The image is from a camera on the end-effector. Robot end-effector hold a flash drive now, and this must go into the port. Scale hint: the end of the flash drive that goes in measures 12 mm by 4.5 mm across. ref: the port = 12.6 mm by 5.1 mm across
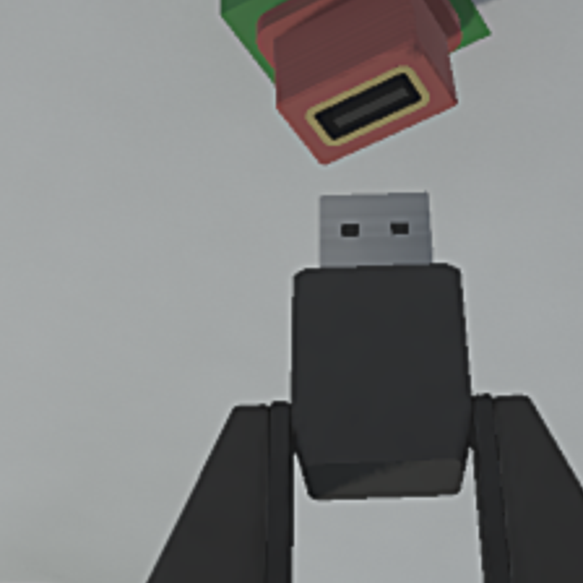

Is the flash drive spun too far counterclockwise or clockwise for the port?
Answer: Clockwise
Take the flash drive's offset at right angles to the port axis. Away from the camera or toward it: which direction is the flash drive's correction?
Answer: Away from the camera.
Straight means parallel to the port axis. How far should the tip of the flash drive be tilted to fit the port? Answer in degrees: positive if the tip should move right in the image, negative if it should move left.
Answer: -3°
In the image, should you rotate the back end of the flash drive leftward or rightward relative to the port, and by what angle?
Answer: Rightward, 3°
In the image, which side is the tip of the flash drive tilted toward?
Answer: Right
